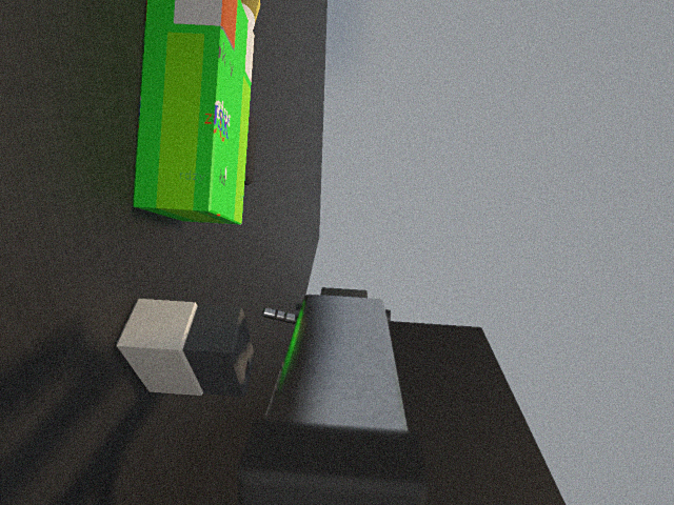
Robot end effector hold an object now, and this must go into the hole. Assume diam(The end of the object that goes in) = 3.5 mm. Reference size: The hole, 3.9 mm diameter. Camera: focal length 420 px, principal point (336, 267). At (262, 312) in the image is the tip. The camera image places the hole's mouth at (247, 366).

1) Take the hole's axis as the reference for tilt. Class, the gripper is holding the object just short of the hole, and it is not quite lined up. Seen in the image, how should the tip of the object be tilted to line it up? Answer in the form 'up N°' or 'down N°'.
down 8°

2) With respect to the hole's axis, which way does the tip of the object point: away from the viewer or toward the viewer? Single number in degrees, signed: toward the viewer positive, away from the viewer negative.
16
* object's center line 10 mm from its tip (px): (289, 318)
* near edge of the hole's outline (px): (246, 366)
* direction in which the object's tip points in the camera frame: [-0.94, -0.25, -0.22]
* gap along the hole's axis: 4 mm
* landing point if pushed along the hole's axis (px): (252, 311)
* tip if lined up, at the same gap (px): (258, 367)
